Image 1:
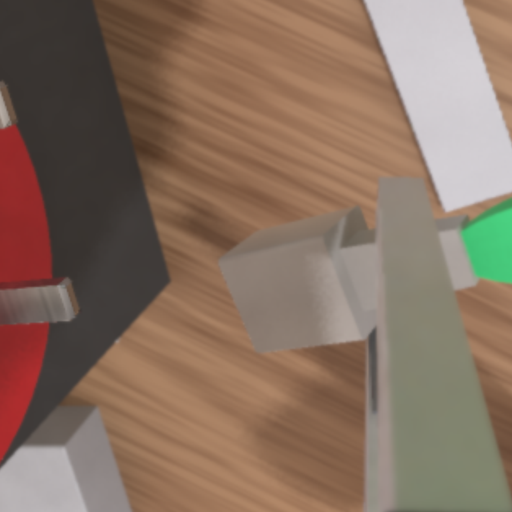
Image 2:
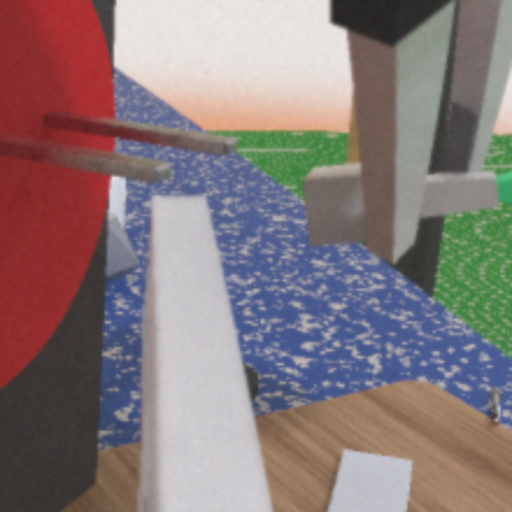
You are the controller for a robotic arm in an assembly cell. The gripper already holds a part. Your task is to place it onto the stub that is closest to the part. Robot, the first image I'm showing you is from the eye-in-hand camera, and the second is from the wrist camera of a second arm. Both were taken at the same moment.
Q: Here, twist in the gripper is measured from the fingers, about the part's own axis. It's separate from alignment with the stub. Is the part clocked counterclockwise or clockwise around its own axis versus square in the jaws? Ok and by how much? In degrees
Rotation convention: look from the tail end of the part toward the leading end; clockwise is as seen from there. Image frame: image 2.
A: clockwise, 21°

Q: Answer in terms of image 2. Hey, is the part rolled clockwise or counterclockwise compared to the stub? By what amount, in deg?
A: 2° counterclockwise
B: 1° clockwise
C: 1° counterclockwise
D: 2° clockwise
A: D

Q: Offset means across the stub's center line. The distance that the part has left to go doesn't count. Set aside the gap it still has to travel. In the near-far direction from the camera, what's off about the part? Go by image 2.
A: It's too near the camera.

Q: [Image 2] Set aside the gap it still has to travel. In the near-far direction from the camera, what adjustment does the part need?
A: Move it farther from the camera.

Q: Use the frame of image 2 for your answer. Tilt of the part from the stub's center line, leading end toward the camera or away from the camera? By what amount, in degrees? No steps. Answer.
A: toward, 8°

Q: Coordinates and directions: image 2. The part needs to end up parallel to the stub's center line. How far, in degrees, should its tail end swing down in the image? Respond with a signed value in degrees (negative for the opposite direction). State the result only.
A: 16

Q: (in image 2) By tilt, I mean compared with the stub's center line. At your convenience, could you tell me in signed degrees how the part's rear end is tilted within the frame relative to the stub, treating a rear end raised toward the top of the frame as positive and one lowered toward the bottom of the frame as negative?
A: +16°
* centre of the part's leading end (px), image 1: (256, 290)
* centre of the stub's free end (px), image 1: (72, 298)
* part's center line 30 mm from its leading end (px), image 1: (455, 252)
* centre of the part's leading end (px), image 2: (311, 205)
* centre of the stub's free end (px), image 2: (165, 173)
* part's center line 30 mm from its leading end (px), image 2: (484, 189)
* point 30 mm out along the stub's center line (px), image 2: (317, 201)
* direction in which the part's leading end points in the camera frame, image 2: [-0.90, 0.09, 0.42]
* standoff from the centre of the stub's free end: 29.4 mm
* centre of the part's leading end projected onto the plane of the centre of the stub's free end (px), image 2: (162, 177)
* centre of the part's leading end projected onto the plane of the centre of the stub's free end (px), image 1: (76, 303)
